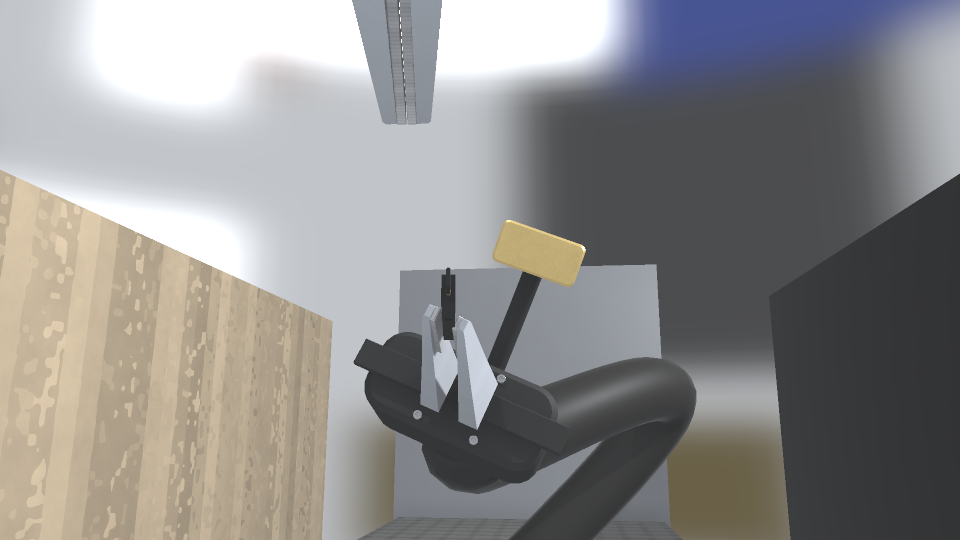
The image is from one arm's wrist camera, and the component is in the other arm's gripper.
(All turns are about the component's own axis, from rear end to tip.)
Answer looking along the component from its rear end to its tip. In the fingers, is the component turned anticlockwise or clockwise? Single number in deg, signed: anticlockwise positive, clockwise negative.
-24

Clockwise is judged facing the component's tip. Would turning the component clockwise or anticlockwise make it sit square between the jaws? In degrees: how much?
24 degrees clockwise
